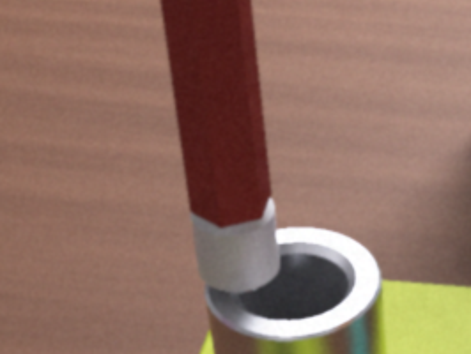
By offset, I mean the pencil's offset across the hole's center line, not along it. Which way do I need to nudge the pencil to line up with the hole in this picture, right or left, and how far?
Right, 5 mm
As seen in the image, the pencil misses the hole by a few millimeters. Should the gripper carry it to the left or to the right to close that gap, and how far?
To the right, 5 mm
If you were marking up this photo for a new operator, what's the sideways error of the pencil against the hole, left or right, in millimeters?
Left, 5 mm
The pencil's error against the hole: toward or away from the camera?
Away
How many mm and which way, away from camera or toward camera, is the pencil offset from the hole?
2 mm away from the camera.
